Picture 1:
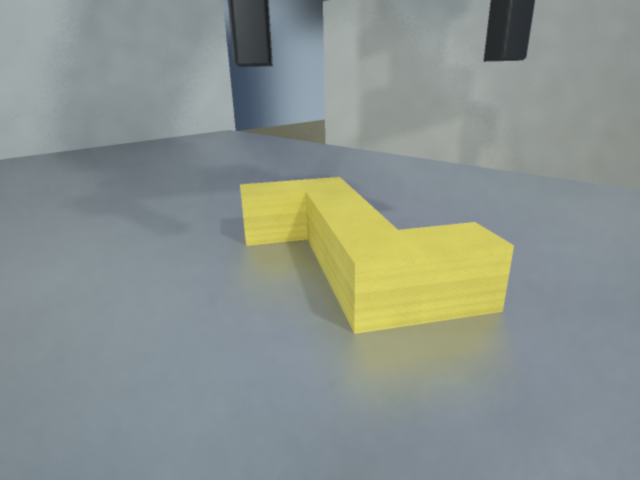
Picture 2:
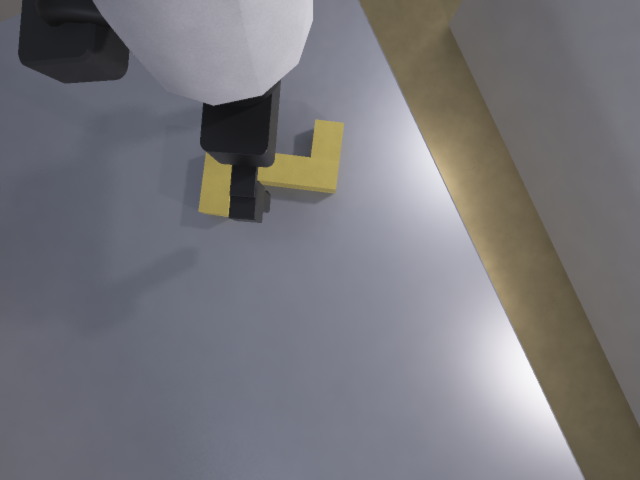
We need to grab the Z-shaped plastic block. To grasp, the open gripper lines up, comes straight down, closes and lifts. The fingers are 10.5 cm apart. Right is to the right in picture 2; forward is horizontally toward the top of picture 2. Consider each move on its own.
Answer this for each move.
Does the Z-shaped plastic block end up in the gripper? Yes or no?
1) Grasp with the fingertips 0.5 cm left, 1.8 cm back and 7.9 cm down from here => Yes
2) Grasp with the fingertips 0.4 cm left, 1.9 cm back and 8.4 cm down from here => Yes
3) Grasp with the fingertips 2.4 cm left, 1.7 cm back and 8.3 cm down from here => Yes
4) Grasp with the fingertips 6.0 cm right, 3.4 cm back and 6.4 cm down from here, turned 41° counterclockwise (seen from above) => No
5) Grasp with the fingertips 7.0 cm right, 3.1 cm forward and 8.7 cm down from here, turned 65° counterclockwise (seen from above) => No
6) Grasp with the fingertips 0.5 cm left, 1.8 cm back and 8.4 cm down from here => Yes
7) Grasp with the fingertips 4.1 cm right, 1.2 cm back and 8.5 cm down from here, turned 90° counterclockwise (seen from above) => No
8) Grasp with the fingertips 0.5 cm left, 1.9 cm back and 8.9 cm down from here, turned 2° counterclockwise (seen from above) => Yes
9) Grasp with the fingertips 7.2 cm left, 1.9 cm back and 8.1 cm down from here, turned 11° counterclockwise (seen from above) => No
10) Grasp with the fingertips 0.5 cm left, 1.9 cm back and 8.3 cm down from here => Yes
